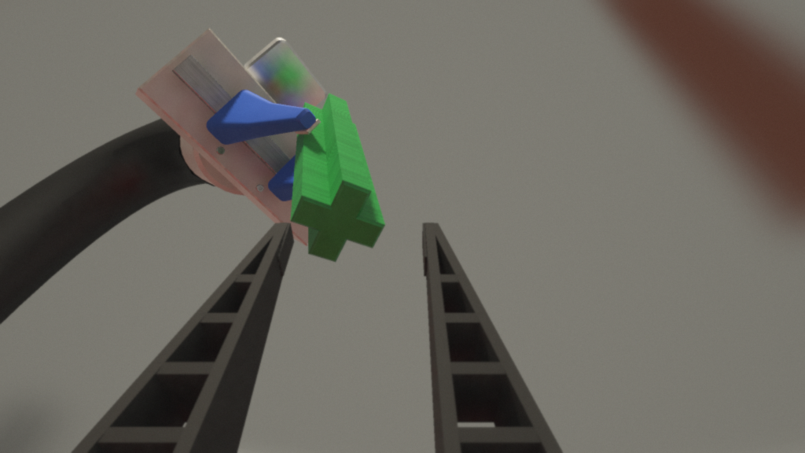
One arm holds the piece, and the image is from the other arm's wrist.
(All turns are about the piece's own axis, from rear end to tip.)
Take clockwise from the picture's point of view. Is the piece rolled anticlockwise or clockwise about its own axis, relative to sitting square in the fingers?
Anticlockwise
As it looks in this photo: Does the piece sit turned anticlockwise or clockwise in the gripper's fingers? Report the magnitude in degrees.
Anticlockwise, 28°
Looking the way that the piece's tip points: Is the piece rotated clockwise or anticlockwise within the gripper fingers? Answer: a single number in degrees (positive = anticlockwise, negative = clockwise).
-28
